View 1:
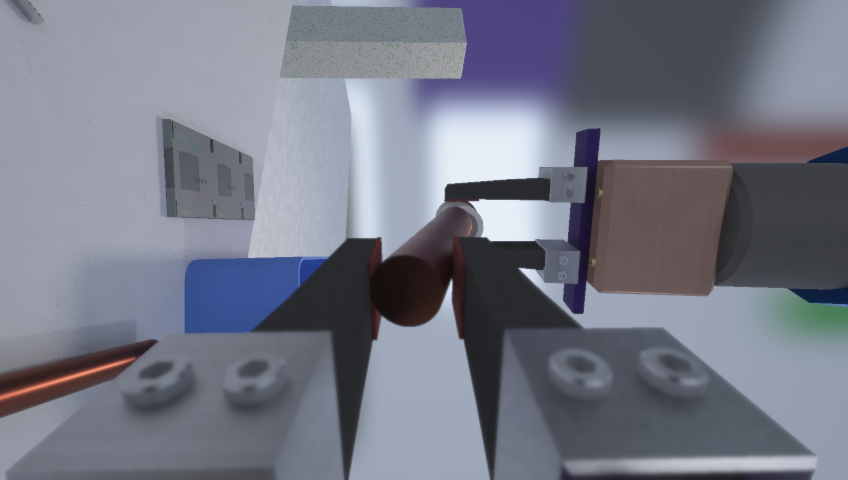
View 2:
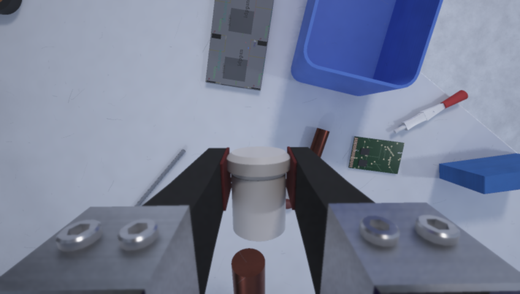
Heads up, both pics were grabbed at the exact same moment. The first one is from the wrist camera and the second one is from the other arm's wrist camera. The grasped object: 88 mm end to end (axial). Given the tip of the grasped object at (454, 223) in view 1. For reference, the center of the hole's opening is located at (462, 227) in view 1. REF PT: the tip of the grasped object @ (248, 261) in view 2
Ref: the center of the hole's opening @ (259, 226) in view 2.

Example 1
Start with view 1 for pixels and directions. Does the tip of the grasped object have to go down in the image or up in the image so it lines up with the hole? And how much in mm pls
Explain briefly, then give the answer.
Tip at (454, 223), hole at (462, 227)
Gap along the axis ≈ 20.6 mm
Pushed straight in, it lands at (450, 217)
Its miss has a component of 10.3 px up in the image
Scale that way ≈ 2.04 px/mm
Offset = 10.3 / 2.04 = 5.0 mm
So: Down, 5.0 mm

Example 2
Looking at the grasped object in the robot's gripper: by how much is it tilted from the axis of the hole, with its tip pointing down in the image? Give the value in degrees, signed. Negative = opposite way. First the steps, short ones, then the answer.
Tip at (454, 223)
50 mm back along its center line: (436, 249)
If it were straight, that would be at (471, 250)
The difference has a component of 0.2 px down in the image
At about 3.28 px/mm, that's 0.2 / 3.28 = 0.1 mm
Its rear end leans asin(0.1 / 50) = 0° that way
So: 0

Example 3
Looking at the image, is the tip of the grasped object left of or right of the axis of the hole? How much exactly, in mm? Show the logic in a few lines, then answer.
Tip at (454, 223), hole at (462, 227)
Gap along the axis ≈ 20.6 mm
Pushed straight in, it lands at (450, 217)
Its miss has a component of 12.4 px left
Scale that way ≈ 2.05 px/mm
Offset = 12.4 / 2.05 = 6.0 mm
So: Left, 6.0 mm

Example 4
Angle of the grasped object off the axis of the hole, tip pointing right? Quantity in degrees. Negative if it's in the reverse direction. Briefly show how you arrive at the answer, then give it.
Tip at (454, 223)
50 mm back along its center line: (436, 249)
If it were straight, that would be at (471, 250)
The difference has a component of 34.9 px left
At about 3.36 px/mm, that's 34.9 / 3.36 = 10.4 mm
Its rear end leans asin(10.4 / 50) = 12° that way, so its tip points right
So: 12
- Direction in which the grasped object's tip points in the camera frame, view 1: [0.19, -0.19, 0.96]
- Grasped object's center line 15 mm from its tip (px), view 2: (249, 284)
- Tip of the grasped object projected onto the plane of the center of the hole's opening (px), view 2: (247, 219)

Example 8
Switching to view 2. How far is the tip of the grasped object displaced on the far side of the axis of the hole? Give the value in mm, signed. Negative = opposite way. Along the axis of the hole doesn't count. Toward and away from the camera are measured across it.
6.2

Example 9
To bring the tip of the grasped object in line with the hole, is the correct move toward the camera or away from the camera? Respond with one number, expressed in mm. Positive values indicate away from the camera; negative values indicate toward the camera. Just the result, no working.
-6.2
